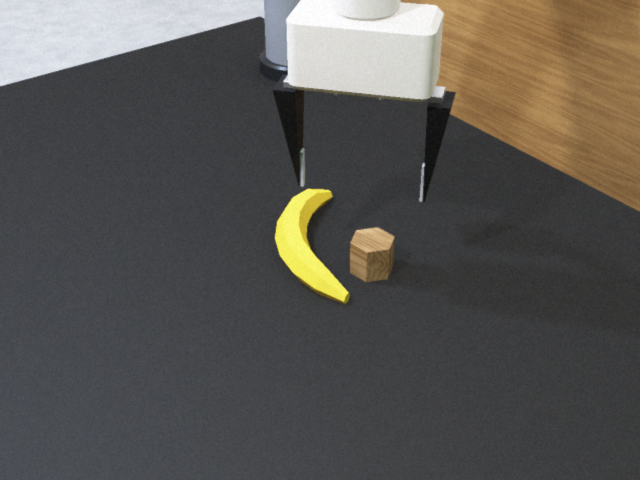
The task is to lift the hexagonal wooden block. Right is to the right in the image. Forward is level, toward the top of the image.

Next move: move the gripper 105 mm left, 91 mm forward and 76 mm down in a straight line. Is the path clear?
No
